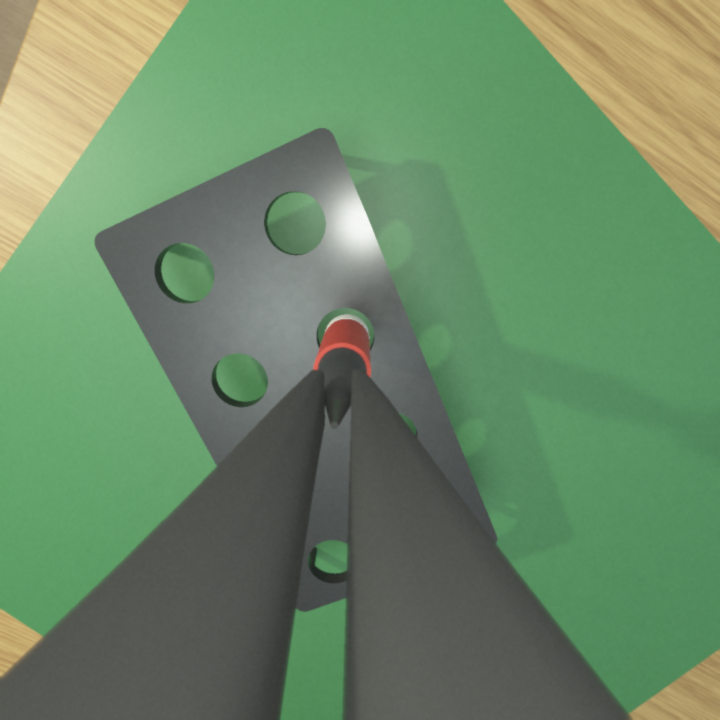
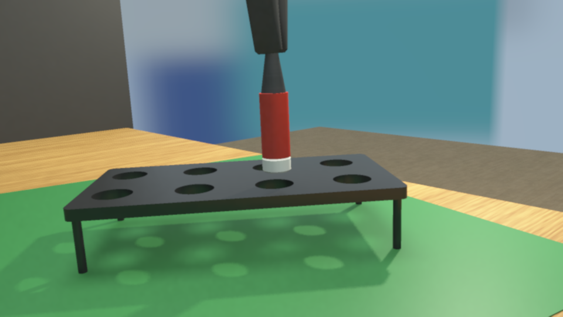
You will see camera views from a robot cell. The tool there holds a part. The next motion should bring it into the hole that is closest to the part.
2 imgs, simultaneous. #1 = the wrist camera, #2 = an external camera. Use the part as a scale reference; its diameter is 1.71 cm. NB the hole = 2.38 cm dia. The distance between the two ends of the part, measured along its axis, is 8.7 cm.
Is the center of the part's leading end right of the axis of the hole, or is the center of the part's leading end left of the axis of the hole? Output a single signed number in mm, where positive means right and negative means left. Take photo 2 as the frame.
2

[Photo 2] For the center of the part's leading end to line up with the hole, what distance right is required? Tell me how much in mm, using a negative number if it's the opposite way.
-2

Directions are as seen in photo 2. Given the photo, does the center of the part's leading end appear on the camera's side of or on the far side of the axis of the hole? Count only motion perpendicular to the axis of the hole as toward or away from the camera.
Camera's side
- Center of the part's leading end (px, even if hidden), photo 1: [347, 335]
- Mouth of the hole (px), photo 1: [345, 336]
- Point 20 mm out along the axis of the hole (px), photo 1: [343, 349]
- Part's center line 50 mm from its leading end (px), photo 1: [341, 374]
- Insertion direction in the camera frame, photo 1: [0.01, -0.27, 0.96]
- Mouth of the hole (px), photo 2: [274, 183]
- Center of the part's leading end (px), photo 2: [276, 170]
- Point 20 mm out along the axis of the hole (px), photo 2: [272, 151]
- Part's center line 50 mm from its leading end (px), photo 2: [273, 86]
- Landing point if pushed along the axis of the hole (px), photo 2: [277, 184]
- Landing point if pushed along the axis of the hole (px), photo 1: [347, 331]
